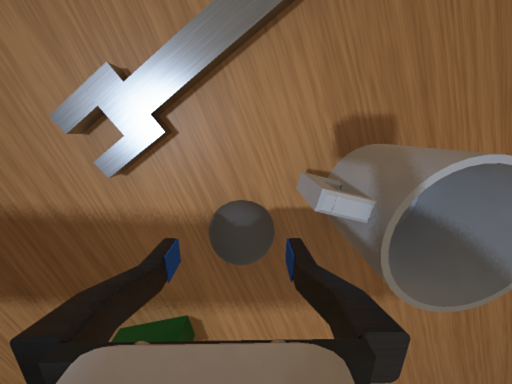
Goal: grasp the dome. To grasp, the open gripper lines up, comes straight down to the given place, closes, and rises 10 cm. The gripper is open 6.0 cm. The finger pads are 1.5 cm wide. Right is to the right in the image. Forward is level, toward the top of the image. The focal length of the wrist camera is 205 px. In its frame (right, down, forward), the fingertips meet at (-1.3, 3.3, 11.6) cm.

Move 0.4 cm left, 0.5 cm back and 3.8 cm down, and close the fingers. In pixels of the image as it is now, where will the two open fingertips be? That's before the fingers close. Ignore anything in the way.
(191, 227) and (271, 227)

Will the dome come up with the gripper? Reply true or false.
false
